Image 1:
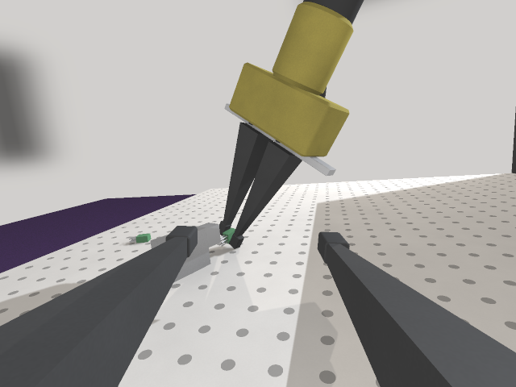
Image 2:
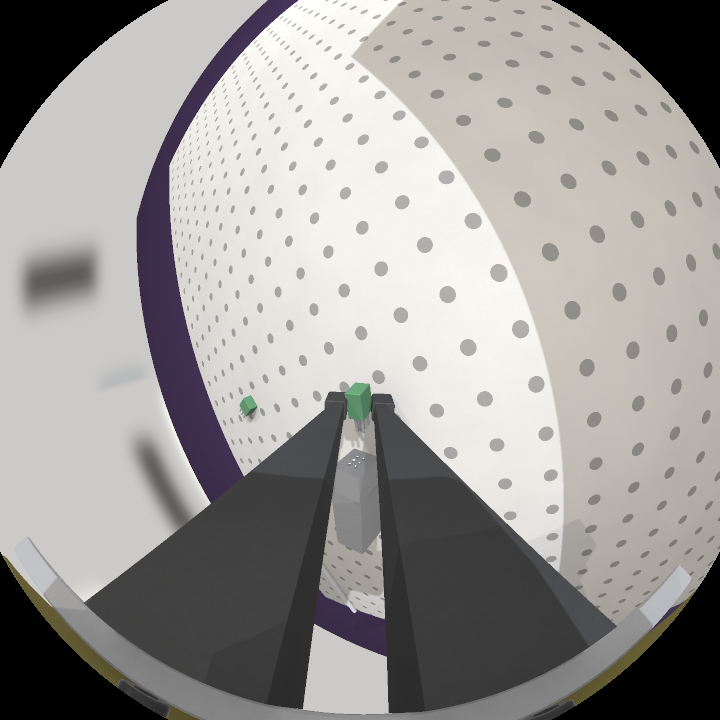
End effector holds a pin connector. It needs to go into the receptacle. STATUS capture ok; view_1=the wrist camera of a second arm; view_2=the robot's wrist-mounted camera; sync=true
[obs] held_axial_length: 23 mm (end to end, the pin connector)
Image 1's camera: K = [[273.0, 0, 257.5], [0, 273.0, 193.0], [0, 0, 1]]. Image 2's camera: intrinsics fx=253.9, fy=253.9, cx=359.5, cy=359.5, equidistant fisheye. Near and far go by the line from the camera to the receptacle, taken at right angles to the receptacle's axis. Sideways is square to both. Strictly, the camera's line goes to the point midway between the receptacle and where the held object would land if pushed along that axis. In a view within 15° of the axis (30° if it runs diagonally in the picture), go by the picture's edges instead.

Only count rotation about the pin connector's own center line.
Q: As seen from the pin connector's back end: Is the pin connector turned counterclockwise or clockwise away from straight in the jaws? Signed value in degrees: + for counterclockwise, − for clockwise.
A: -23
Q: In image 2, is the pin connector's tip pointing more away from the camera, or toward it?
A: away
